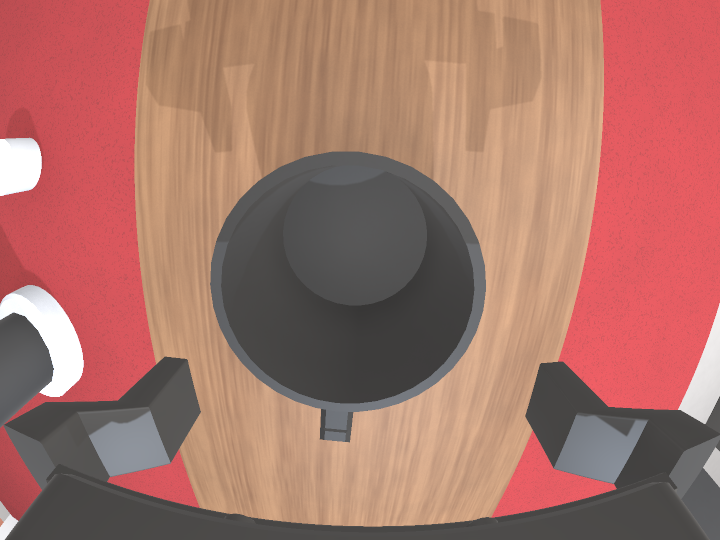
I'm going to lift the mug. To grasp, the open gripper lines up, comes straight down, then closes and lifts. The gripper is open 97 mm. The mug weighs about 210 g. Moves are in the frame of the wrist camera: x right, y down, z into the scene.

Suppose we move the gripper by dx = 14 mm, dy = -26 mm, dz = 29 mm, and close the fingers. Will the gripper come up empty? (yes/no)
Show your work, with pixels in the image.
Open fingertips: (263, 293) and (534, 295)
Their height above the table: 63 mm
Way in: a finger hits the mug at (229, 347).
Answer: yes

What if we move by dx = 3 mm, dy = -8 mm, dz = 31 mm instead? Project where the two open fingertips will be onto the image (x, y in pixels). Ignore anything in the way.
(236, 340) and (503, 342)

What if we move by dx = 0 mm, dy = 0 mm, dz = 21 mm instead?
(220, 368) and (505, 372)
